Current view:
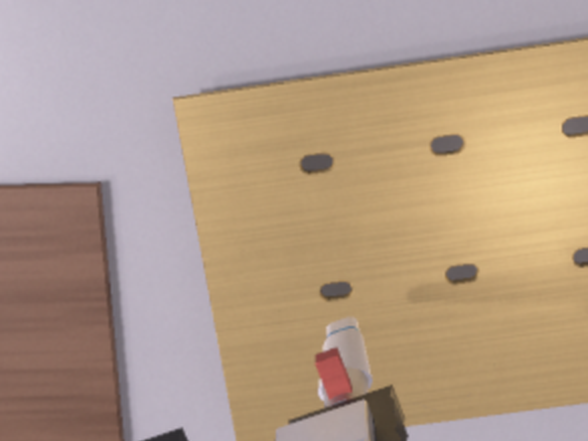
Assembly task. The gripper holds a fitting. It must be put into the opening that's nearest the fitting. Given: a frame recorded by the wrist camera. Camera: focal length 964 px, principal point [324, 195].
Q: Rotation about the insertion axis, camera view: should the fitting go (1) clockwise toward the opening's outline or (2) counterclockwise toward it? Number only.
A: 1
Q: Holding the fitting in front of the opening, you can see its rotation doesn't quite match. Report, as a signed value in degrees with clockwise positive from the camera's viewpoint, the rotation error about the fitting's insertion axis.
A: -12.2 degrees
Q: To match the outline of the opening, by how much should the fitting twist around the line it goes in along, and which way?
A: Clockwise, 12.2°.
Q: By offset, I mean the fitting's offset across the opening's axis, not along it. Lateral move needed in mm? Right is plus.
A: -1.2 mm
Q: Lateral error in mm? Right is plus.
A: 1.2 mm
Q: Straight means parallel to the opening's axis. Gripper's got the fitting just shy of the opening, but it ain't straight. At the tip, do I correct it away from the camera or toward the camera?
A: Toward
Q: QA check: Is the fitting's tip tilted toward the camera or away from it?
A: The tip is tilted 2.3° away from the camera.
